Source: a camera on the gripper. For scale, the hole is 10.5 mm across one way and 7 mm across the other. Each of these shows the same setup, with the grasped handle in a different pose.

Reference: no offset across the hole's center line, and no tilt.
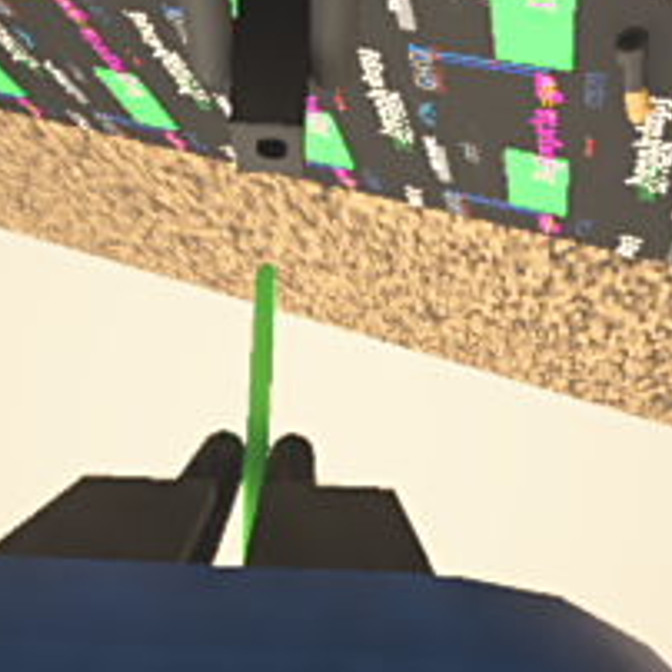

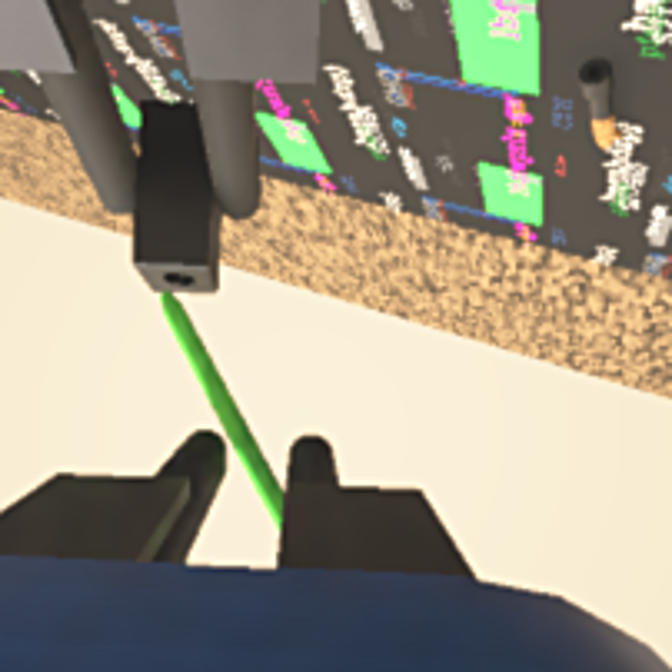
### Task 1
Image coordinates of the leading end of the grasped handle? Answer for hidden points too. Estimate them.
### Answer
[165, 296]
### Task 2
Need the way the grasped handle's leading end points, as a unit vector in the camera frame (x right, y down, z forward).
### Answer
[-0.47, -0.83, 0.29]

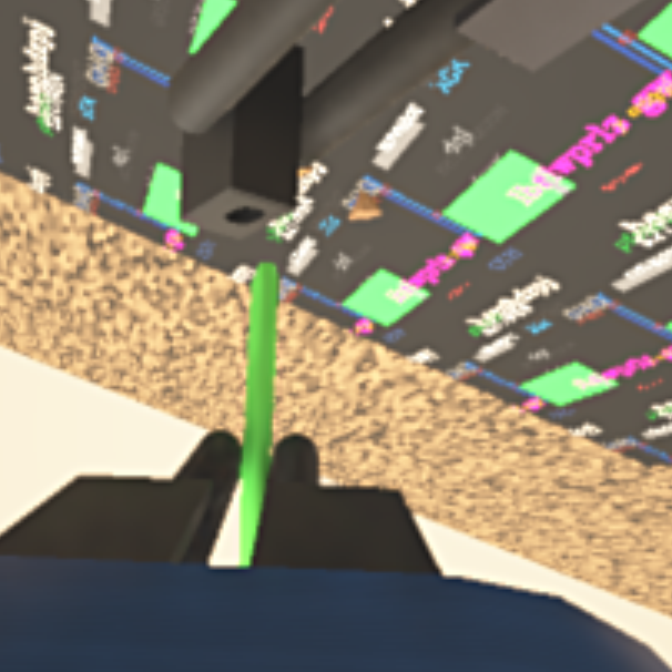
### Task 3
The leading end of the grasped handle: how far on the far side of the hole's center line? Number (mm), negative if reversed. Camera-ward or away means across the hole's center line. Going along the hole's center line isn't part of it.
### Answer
3.4
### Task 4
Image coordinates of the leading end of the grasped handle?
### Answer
[266, 265]
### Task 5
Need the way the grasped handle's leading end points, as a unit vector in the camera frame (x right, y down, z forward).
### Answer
[0.04, -0.99, 0.11]

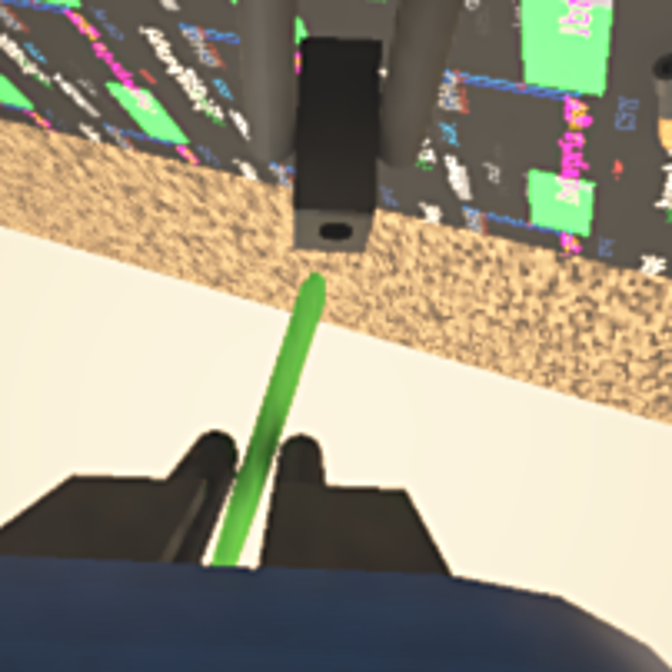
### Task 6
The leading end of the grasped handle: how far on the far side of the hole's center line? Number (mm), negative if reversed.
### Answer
12.2
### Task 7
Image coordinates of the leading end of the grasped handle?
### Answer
[318, 276]
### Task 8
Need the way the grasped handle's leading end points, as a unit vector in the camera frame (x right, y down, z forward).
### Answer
[0.30, -0.94, 0.16]
